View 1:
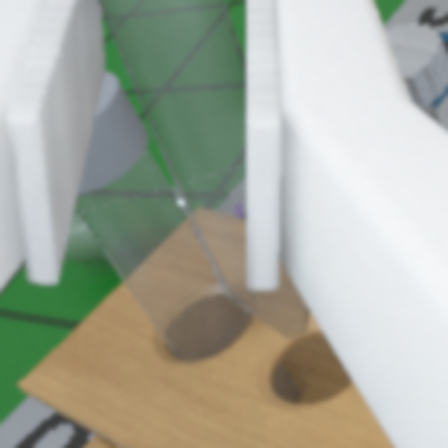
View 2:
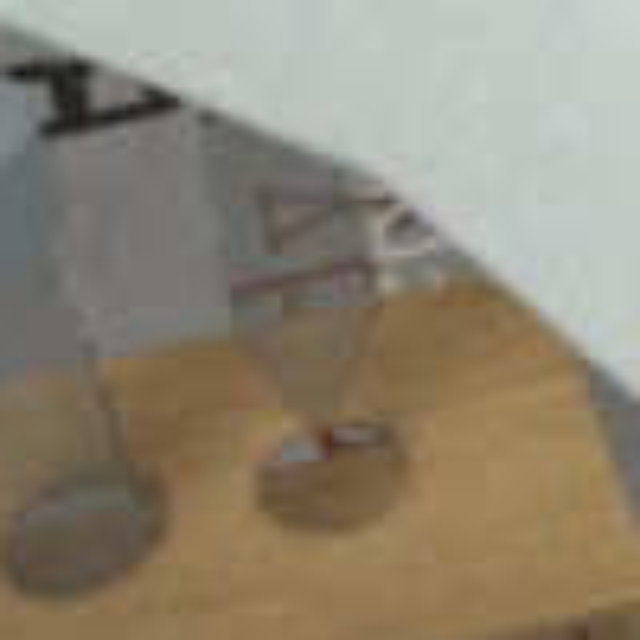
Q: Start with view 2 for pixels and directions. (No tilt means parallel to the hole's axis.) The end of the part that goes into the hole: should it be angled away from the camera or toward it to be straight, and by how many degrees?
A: Away from the camera, 4°
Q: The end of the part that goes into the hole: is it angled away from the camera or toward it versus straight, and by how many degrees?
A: Toward the camera, 4°
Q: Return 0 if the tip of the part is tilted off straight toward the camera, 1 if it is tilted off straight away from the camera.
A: 0
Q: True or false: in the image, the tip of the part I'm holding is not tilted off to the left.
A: False
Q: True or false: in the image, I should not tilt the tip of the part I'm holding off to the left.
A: True
